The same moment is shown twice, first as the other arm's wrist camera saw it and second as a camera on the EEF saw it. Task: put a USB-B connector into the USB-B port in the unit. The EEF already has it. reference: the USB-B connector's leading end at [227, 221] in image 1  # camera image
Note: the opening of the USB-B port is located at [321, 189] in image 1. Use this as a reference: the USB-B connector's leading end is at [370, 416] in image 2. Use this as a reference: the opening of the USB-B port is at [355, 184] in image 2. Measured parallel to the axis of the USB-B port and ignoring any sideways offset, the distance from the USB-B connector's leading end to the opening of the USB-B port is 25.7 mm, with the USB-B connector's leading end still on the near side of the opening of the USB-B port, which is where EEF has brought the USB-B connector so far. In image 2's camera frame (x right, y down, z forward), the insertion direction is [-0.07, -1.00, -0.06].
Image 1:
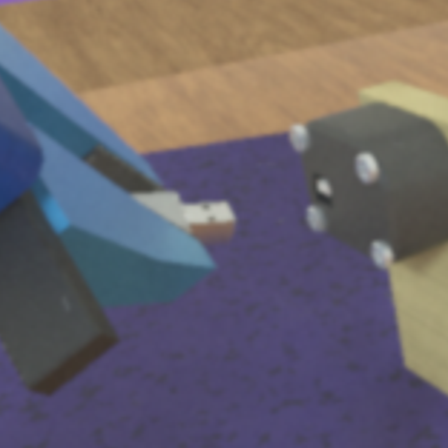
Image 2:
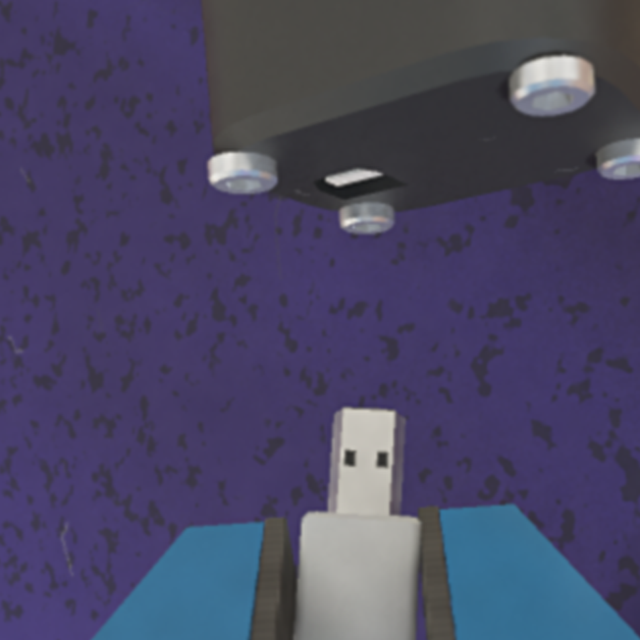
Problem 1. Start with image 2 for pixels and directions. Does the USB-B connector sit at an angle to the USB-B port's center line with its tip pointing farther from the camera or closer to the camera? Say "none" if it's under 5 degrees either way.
Farther

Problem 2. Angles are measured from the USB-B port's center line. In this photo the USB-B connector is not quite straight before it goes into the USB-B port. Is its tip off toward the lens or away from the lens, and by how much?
Away from the lens, 12°

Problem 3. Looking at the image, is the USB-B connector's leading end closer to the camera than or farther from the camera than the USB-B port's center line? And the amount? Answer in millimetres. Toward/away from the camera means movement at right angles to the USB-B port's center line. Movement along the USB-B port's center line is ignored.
0.7 mm farther

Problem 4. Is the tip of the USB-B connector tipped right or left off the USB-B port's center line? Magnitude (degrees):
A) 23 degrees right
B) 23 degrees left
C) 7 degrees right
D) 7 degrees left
C

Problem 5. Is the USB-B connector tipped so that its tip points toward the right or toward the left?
Its tip points toward the right.

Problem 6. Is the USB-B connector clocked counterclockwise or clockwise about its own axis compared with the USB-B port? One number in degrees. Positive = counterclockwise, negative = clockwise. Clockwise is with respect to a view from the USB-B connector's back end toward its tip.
-32
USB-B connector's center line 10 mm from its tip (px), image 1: [187, 224]
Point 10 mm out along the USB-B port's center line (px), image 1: [286, 201]
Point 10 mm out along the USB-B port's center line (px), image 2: [362, 275]
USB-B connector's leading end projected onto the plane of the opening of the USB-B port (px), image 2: [353, 186]
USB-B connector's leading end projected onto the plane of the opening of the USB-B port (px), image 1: [321, 190]

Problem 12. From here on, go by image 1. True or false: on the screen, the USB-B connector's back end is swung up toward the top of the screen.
True

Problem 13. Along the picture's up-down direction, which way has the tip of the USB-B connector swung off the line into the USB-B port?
Downward

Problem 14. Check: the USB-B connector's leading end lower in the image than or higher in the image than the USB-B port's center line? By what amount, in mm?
0.2 mm lower
